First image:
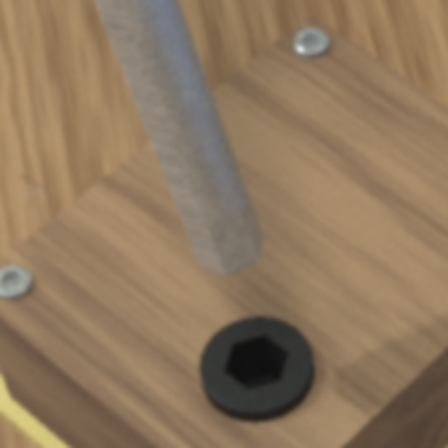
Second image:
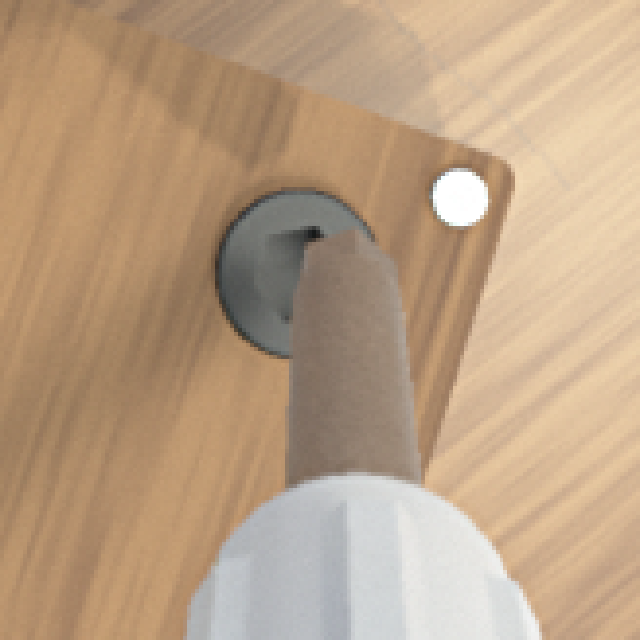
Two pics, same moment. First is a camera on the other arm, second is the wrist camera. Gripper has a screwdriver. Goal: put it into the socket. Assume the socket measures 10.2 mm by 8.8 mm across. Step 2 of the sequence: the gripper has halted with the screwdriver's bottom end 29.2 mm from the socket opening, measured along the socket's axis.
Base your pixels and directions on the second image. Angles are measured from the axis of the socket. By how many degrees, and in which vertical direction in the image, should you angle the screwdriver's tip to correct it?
15° down

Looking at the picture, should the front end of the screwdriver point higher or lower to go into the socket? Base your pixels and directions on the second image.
lower

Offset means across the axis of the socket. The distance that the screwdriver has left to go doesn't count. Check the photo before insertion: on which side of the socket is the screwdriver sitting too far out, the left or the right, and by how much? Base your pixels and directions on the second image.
The right, 1 mm

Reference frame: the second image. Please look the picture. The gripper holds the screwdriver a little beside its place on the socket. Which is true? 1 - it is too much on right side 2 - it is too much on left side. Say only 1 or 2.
1

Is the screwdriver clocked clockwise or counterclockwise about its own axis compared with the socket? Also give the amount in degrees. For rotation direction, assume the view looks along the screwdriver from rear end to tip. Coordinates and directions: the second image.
Counterclockwise, 8°

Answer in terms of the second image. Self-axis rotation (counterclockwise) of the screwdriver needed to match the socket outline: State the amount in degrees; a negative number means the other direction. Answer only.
-8
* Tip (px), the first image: (233, 255)
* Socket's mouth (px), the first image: (256, 362)
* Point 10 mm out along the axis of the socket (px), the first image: (250, 325)
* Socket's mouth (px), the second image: (300, 273)
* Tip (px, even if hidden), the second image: (346, 277)
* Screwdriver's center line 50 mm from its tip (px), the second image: (352, 460)
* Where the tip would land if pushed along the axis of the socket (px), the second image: (310, 276)
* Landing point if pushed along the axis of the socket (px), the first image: (251, 366)
